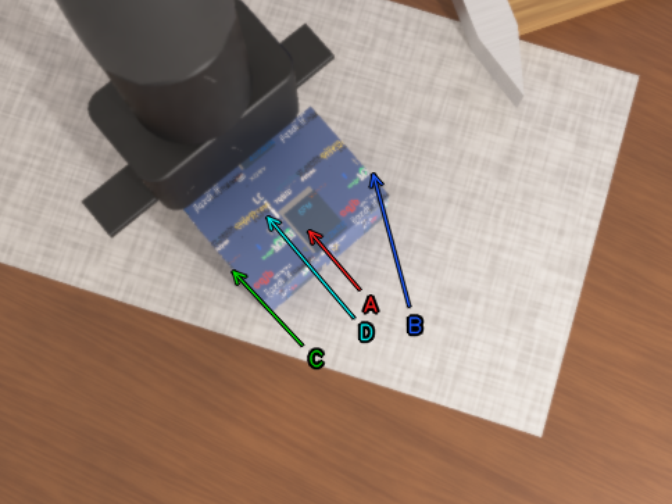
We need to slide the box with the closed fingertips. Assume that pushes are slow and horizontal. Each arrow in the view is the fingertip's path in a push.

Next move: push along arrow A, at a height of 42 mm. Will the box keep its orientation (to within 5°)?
Yes
